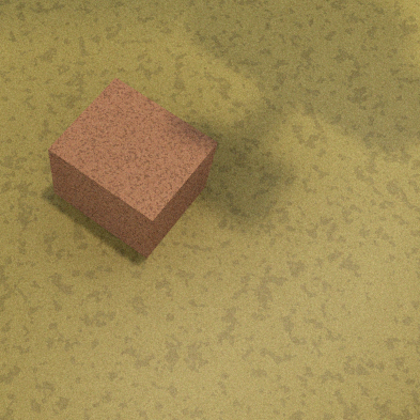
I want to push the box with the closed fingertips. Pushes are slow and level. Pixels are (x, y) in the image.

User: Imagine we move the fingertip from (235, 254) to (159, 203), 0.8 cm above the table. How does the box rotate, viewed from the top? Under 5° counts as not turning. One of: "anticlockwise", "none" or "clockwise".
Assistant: none

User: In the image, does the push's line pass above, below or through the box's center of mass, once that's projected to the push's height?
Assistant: Through it

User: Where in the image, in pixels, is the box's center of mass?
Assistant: (131, 169)

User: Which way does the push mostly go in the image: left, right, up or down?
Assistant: left
